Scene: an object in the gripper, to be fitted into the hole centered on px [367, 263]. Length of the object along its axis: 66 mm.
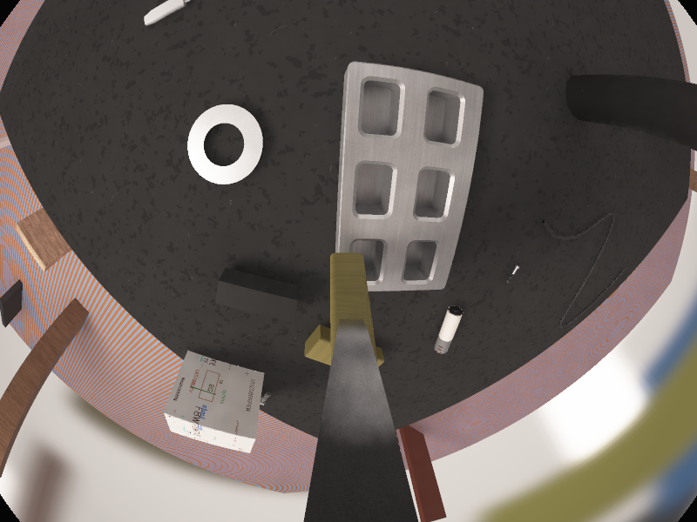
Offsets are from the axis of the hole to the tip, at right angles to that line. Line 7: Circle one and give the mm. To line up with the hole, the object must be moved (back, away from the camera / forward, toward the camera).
Back, away from the camera, 5 mm
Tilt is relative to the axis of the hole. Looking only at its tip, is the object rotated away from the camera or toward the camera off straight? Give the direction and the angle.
Toward the camera, 12°
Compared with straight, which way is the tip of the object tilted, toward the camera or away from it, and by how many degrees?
Toward the camera, 12°
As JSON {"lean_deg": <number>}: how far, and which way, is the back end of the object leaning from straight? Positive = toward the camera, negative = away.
{"lean_deg": -12}
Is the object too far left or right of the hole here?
left
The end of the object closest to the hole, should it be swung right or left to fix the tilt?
It should be swung left.
